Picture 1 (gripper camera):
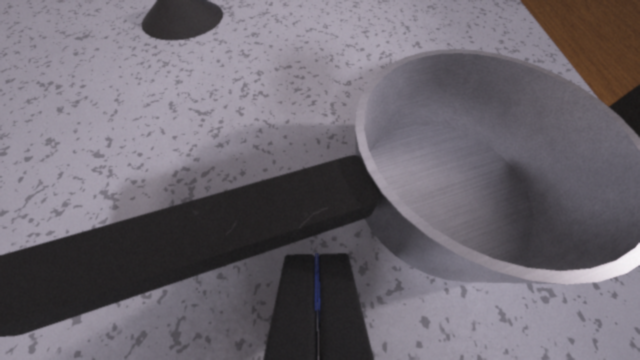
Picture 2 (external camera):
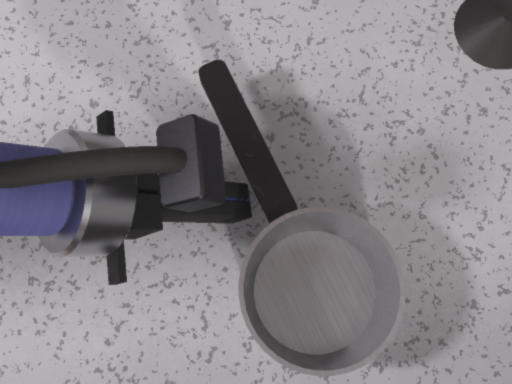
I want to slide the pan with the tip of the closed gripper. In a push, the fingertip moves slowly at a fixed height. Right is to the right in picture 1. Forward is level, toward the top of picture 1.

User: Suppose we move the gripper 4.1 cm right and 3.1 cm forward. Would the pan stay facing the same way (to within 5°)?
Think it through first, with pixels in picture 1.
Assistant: The push goes from (317, 277) to (399, 210).
In picture 1, it goes mostly right.
The center of mass is at (439, 178). Projected to the push's height, it's at (433, 185).
The push's line passes through the center of mass.
Pushing right, through the center of mass, slides it with almost no turn.
Answer: Yes.

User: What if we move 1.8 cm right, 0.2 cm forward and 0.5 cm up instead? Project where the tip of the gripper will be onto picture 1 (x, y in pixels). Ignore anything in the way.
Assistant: (360, 271)
